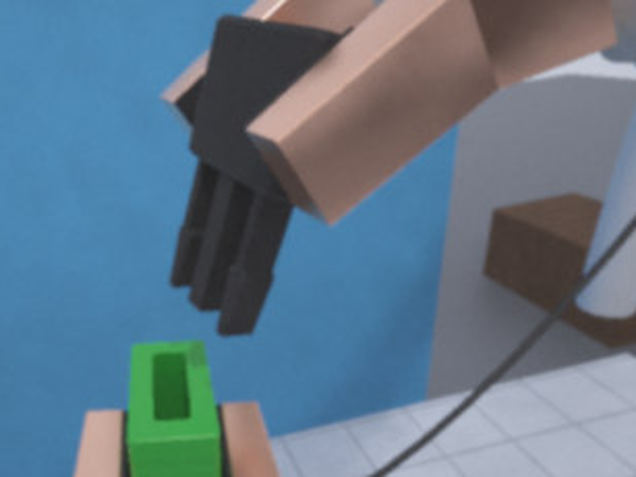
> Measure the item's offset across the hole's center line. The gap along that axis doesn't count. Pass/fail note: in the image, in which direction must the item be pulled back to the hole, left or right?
Left

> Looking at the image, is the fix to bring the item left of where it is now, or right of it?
The fix is to bring it left.

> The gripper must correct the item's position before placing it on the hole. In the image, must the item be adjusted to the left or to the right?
To the left

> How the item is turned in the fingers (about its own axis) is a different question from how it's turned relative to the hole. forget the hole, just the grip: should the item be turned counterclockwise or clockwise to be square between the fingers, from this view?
clockwise

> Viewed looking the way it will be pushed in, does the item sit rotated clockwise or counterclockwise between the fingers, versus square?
counterclockwise

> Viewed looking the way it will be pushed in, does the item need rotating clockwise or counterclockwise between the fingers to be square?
clockwise

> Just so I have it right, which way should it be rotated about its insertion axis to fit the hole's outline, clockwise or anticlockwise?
Clockwise

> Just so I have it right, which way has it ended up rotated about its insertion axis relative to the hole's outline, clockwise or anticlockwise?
Anticlockwise

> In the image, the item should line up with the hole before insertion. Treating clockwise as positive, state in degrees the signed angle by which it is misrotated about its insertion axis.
-25°

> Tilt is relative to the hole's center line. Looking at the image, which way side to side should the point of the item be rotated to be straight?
Right

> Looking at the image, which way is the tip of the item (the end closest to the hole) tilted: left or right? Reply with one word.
left

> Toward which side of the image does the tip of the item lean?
Left

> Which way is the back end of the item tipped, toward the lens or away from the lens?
Away from the lens

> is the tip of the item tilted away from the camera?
no

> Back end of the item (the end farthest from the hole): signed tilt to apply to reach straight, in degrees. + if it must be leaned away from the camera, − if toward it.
-2°

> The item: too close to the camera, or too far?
Too close

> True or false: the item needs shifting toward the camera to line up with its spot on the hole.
False

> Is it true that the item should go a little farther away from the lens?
Yes
